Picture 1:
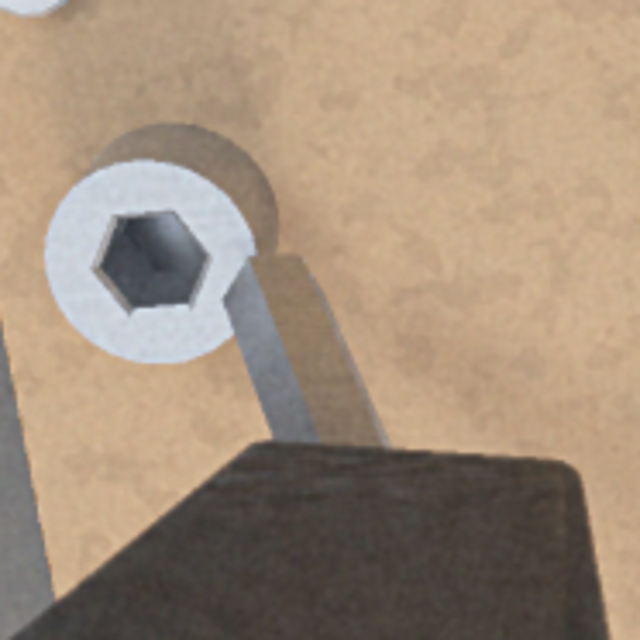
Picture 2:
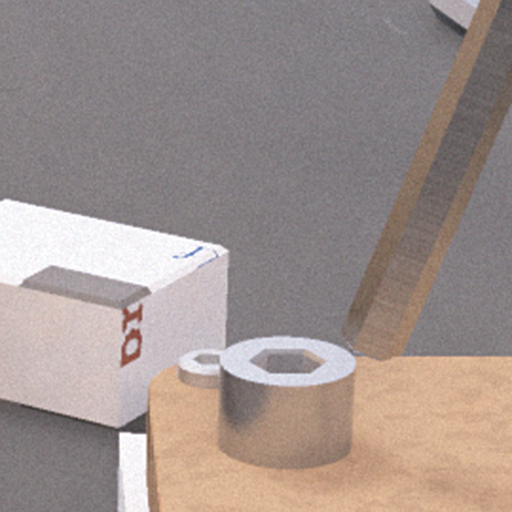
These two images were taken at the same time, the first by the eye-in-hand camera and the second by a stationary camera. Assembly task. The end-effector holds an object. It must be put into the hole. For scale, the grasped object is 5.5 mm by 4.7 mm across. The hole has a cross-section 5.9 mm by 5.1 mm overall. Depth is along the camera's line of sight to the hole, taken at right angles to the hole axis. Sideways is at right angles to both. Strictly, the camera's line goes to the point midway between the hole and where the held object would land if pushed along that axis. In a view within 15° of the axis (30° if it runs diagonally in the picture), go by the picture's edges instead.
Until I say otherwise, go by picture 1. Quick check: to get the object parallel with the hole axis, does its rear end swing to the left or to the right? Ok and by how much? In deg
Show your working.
Tip at (272, 294)
10 mm back along its center line: (304, 374)
If it were straight, that would be at (240, 360)
The difference has a component of 63.3 px to the right
At about 20.31 px/mm, that's 63.3 / 20.31 = 3.1 mm
Its rear end leans asin(3.1 / 10) = 18° that way, so its tip points to the left
So: left, 18°
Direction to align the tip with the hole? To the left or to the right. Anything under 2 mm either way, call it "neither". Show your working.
Tip at (272, 294), hole at (151, 263)
Gap along the axis ≈ 2.0 mm
Pushed straight in, it lands at (278, 282)
Its miss has a component of 119.7 px to the right
Scale that way ≈ 19.02 px/mm
Offset = 119.7 / 19.02 = 6.3 mm
So: left
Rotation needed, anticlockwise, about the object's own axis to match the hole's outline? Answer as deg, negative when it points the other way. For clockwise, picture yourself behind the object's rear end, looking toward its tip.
9
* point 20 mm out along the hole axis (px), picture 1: (67, 398)
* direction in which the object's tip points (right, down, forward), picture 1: [-0.31, -0.43, 0.85]
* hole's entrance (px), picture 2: (287, 361)
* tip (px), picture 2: (369, 346)
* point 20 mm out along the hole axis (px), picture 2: (297, 135)
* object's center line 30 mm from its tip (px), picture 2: (504, 32)
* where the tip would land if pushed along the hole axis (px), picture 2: (368, 368)
